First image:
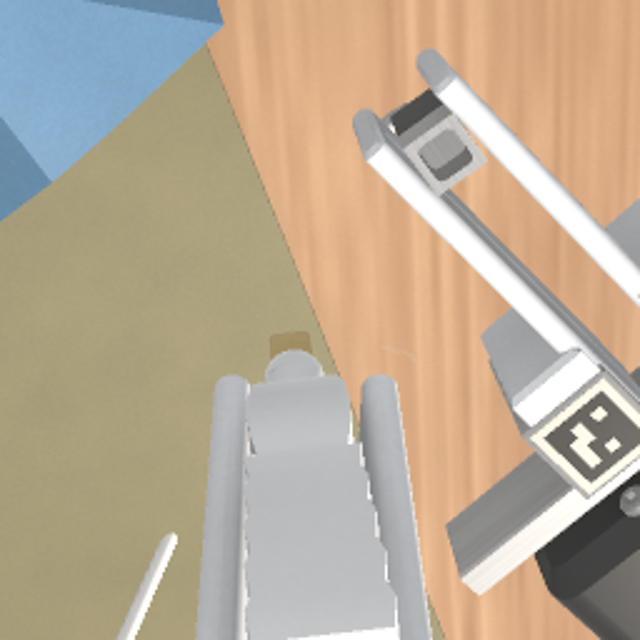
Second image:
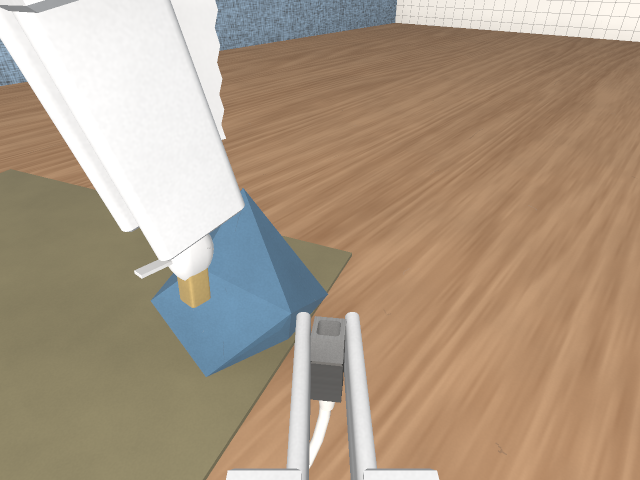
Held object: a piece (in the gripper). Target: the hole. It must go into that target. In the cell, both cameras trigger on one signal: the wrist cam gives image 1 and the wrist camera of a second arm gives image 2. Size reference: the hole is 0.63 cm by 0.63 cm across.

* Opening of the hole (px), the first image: [445, 155]
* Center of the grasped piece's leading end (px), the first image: [291, 350]
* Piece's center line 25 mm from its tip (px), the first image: [301, 440]
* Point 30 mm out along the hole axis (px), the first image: [479, 216]
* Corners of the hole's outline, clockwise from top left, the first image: [415, 151], [450, 125], [475, 159], [440, 184]
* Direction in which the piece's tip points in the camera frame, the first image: [-0.04, -0.25, 0.97]
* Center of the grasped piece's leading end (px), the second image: [195, 298]
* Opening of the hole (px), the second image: [328, 327]
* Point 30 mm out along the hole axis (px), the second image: [331, 228]
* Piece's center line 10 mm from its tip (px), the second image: [191, 265]
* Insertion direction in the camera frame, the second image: [-0.01, 0.89, 0.46]
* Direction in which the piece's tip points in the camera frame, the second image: [-0.05, 0.87, 0.50]
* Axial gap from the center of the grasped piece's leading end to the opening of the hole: 11.3 mm
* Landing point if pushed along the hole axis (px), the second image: [201, 333]
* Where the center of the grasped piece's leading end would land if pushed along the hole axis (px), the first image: [291, 319]
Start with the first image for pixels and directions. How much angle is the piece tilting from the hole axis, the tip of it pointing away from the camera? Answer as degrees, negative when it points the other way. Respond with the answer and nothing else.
-1
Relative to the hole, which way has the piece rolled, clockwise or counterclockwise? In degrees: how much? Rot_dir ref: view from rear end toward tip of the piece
31 degrees clockwise
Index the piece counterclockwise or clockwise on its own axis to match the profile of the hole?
Counterclockwise
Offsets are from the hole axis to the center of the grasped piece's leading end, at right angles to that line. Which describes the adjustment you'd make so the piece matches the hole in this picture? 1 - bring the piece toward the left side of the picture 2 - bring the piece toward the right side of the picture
2
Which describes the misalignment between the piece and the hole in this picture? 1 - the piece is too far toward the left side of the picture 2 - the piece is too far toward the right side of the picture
1
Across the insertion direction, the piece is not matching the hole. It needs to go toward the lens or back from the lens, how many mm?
Toward the lens, 20.7 mm.
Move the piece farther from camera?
No
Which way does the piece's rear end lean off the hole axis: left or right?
Right
